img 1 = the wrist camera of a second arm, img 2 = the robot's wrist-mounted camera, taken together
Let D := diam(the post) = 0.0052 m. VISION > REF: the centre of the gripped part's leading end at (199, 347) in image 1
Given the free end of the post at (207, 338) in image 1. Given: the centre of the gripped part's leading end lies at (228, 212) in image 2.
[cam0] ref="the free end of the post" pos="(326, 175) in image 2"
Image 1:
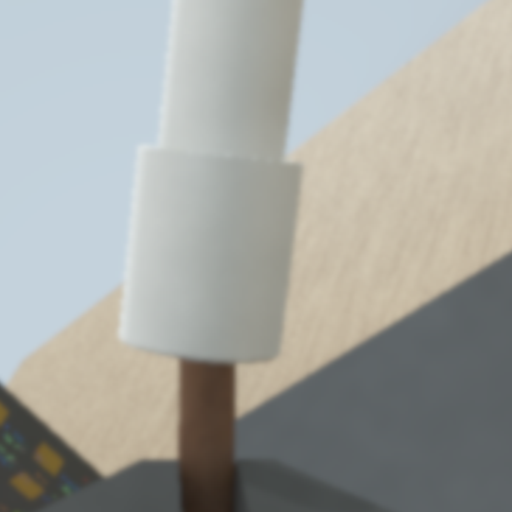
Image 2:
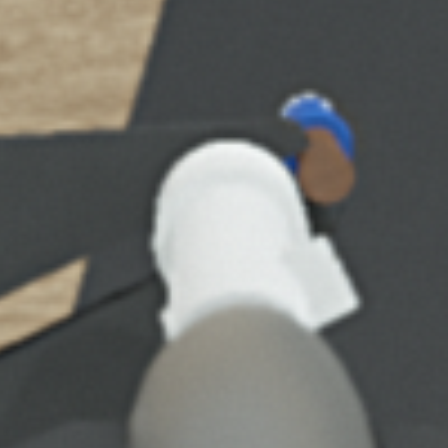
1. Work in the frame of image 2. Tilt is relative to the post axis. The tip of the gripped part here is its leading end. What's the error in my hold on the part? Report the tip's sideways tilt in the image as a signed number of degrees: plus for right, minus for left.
-2.5°
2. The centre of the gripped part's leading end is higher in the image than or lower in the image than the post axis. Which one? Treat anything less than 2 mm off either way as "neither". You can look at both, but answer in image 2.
Lower
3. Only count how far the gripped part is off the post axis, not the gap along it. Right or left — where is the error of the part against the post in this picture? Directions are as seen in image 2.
Left
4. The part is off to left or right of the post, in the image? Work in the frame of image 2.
Left
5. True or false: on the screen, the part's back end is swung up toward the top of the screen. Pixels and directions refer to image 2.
False
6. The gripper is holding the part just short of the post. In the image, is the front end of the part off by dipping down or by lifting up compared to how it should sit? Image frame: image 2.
up
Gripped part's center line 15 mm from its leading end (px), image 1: (220, 162)
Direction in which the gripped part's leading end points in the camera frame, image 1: [-0.10, 0.98, 0.18]
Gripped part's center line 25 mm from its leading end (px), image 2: (233, 263)
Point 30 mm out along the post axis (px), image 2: (333, 195)
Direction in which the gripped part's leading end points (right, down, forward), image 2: [0.02, -0.19, 0.98]
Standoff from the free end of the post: 1 mm
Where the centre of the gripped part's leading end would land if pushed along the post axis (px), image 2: (229, 211)
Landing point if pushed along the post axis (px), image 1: (199, 356)
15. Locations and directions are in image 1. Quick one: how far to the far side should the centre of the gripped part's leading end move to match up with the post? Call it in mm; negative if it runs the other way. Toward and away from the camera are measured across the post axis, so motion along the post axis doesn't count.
10
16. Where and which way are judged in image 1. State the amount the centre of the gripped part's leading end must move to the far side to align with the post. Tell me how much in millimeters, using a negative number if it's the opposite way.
10
